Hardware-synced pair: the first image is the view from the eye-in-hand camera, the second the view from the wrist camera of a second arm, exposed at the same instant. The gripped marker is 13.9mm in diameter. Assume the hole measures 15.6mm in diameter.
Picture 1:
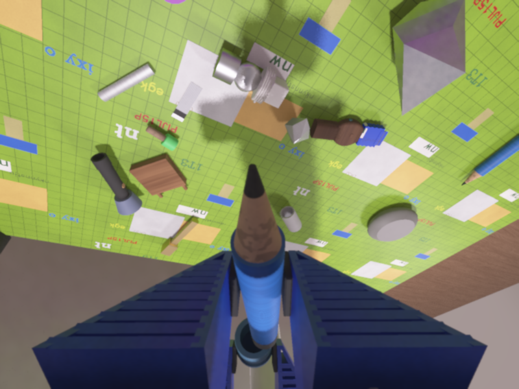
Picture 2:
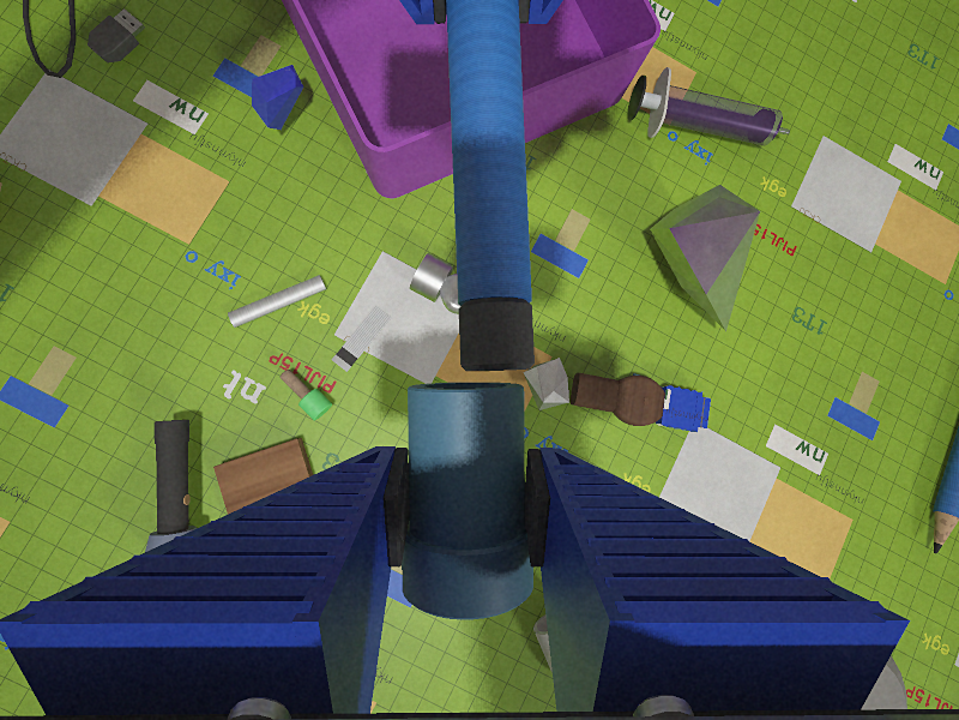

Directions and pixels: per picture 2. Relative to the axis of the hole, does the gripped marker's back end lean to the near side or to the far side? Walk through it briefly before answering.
If it were straight, the gripped marker would be seen about 88° from end-on
It's seen about 91° from end-on
Its back end leans 91 - 88 = 3° to the far side, so its leading end points to the near side
So: far side
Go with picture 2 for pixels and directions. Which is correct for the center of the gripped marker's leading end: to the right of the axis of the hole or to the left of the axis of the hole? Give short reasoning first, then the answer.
Leading end at (497, 370), hole at (466, 385)
Gap along the axis ≈ 2.8 mm
Pushed straight in, it lands at (497, 385)
Its miss has a component of 32.0 px right
Scale that way ≈ 5.34 px/mm
Offset = 32.0 / 5.34 = 6.0 mm
So: right
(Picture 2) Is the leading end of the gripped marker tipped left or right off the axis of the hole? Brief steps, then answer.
Leading end at (497, 370)
50 mm back along its center line: (486, 108)
If it were straight, that would be at (495, 99)
The difference has a component of 8.4 px left
At about 5.32 px/mm, that's 8.4 / 5.32 = 1.6 mm
Its back end leans asin(1.6 / 50) = 2° that way, so its leading end points right
So: right
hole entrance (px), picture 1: (253, 337)
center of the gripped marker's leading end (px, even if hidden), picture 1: (264, 335)
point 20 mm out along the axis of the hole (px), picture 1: (253, 330)
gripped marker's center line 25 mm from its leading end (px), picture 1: (263, 323)
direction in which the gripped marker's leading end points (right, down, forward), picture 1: [0.02, 0.64, 0.77]
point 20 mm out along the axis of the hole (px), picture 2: (464, 278)
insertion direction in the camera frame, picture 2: [0.01, 1.00, 0.03]
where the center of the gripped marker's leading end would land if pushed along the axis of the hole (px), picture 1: (264, 336)
